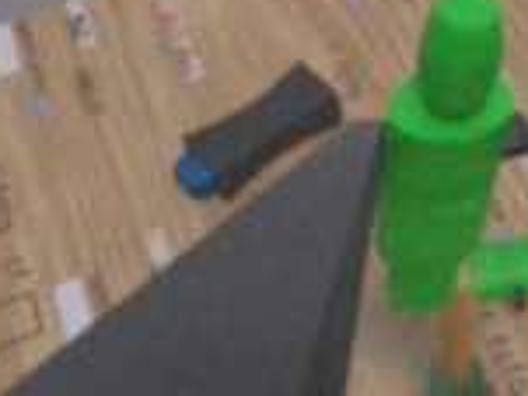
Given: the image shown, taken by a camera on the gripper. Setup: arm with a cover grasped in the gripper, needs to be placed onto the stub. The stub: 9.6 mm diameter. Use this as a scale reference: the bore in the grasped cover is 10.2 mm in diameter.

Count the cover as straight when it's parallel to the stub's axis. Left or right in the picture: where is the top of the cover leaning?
Right
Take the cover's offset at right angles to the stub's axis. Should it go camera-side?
No.
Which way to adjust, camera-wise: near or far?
Far.
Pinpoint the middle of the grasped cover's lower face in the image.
(421, 280)
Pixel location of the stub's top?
(455, 267)
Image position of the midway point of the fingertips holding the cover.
(458, 134)
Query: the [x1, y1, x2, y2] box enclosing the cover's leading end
[385, 249, 456, 313]
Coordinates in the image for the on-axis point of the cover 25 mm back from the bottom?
(432, 217)
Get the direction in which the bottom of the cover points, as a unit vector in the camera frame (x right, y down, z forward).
[-0.11, 0.67, 0.74]
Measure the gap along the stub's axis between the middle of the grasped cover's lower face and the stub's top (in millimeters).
7
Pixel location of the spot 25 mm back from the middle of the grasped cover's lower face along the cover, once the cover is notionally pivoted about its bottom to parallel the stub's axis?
(417, 217)
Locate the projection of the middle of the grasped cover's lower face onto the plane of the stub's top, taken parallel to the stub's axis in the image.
(422, 296)
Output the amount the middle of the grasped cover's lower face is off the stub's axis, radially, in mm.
10
